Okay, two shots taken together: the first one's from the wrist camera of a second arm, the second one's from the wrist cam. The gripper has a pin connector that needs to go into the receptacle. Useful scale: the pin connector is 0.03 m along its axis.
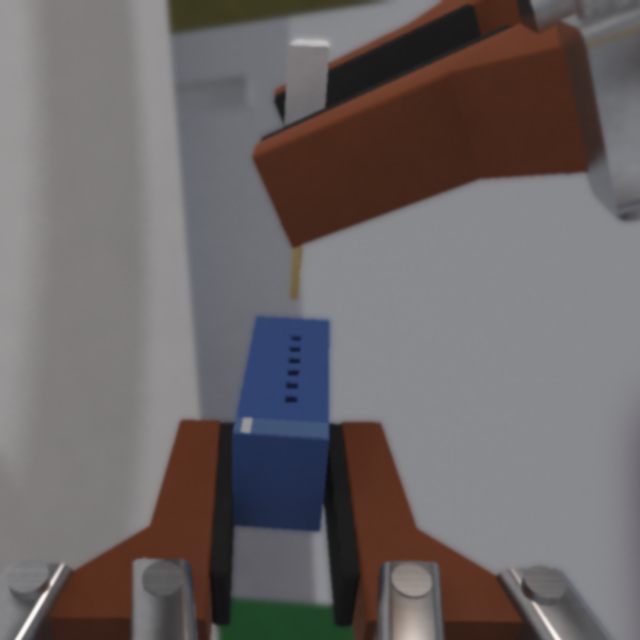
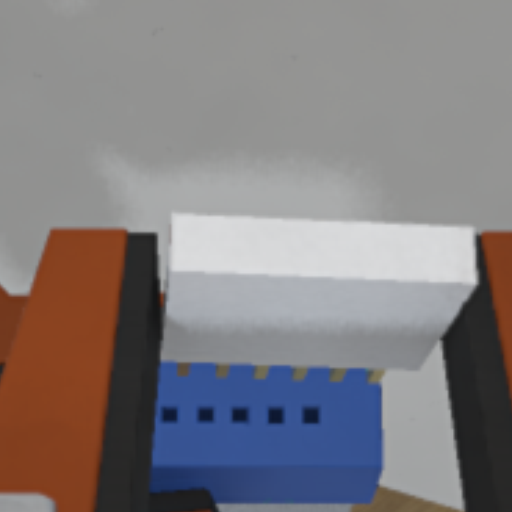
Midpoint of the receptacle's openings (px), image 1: (293, 366)
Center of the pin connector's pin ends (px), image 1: (296, 278)
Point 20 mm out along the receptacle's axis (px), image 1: (301, 232)
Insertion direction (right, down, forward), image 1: [-0.02, 0.82, 0.57]
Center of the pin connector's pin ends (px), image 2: (278, 374)
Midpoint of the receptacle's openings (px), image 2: (222, 414)
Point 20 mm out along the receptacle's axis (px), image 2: (217, 347)
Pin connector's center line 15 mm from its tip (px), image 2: (299, 318)
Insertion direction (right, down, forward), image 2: [-0.01, 0.40, 0.92]
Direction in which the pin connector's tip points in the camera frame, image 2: [-0.11, 0.39, 0.91]
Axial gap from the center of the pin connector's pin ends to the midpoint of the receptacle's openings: 11.4 mm
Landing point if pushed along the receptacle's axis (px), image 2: (276, 410)
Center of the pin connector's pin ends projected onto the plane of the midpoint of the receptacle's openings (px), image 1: (292, 348)
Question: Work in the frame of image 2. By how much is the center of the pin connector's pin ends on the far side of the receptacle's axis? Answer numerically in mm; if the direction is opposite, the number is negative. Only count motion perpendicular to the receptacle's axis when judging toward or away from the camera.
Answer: +0.3
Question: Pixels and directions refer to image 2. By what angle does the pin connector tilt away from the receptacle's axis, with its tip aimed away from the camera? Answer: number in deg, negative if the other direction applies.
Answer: +0.5
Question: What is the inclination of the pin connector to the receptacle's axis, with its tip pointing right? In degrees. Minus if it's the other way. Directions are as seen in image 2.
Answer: -5.6
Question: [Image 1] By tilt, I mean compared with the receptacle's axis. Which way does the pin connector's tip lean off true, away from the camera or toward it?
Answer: Toward
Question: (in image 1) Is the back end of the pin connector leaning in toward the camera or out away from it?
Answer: away
